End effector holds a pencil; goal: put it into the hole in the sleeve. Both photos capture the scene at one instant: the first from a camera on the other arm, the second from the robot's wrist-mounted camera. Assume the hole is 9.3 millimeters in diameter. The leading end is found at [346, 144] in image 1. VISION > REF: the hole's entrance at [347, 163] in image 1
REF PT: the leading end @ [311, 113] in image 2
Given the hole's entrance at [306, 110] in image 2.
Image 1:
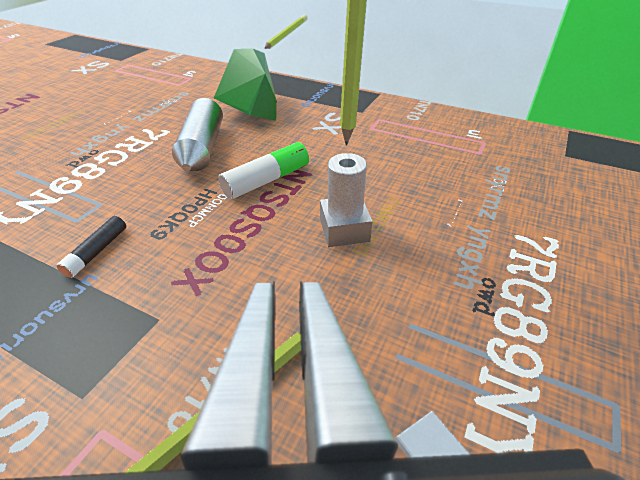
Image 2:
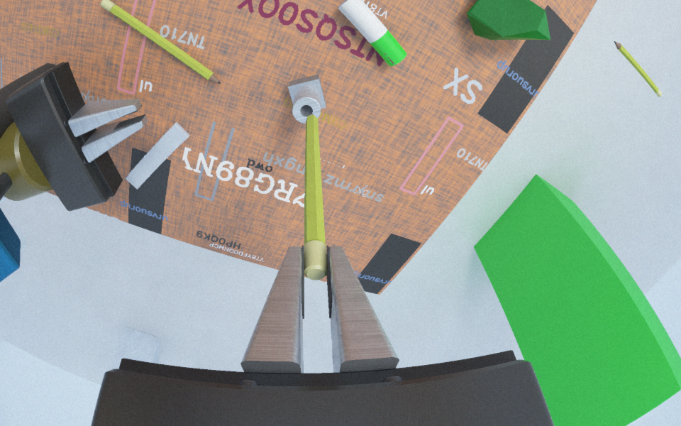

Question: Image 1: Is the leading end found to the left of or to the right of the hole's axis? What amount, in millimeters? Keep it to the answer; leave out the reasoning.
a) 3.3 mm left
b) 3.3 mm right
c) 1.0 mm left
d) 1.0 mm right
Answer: c
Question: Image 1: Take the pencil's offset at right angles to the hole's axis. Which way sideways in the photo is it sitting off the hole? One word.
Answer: left
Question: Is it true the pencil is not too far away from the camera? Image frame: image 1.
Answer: No
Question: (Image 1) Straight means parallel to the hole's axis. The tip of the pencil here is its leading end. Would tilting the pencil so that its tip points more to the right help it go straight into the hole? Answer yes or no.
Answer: yes
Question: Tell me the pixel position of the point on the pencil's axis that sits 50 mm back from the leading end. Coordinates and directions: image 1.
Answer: [353, 45]
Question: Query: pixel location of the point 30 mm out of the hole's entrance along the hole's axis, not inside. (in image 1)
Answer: [349, 110]
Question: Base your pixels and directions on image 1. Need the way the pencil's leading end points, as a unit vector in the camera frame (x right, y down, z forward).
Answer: [-0.02, 0.74, 0.67]
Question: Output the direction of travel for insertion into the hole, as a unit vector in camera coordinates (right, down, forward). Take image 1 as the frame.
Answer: [0.01, 0.74, 0.68]
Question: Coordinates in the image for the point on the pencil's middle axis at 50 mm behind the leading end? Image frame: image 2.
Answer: [312, 148]
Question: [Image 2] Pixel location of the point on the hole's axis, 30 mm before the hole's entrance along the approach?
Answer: [305, 127]
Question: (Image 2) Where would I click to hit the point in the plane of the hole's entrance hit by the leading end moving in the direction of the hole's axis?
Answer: [311, 109]
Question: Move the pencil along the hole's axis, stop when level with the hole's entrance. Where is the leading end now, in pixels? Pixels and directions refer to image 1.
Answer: [345, 159]
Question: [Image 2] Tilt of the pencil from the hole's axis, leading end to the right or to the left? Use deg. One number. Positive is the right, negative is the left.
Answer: -1
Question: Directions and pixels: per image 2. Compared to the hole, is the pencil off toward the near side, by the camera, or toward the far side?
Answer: Toward the near side, 1.1 mm.
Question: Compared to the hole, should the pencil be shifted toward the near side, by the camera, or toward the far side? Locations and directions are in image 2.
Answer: Toward the far side, 1.1 mm.
